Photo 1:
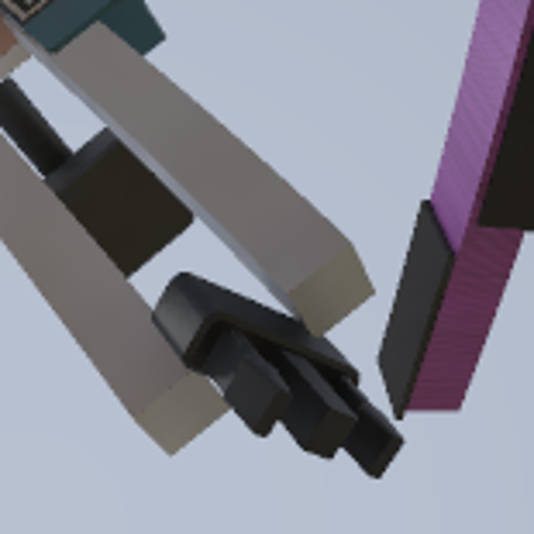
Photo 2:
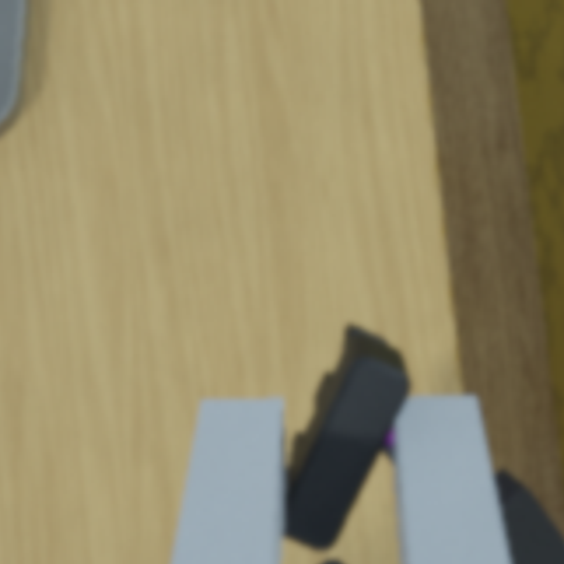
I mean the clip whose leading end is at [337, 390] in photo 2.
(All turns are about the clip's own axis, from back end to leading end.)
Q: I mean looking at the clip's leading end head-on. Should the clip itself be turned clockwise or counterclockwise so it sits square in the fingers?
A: clockwise
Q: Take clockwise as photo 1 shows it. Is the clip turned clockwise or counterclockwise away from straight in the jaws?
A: counterclockwise
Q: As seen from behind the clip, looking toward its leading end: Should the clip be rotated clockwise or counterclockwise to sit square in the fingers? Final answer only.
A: counterclockwise
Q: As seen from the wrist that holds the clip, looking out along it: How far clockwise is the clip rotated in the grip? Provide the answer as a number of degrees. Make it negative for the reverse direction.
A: 25
